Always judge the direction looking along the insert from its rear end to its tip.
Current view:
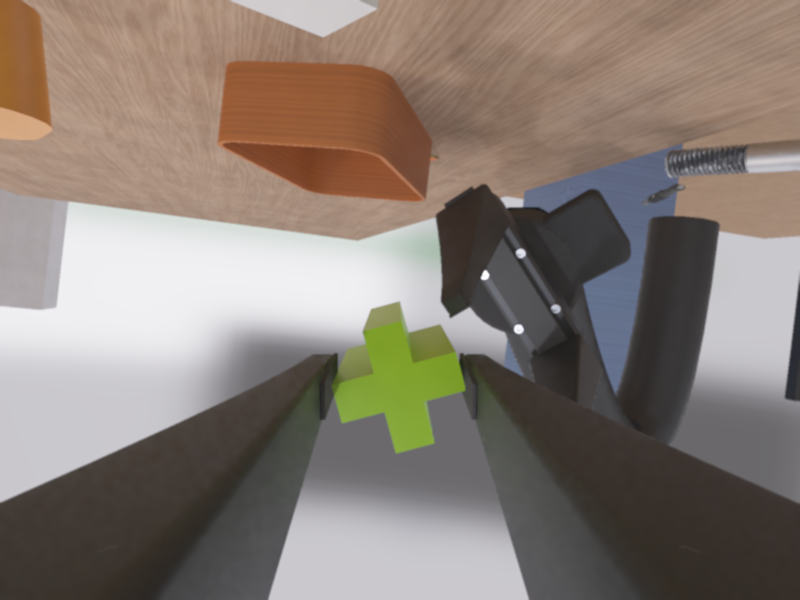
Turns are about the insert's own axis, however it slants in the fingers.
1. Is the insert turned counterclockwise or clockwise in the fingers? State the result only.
Counterclockwise

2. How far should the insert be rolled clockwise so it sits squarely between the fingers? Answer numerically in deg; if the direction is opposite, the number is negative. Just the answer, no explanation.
+15
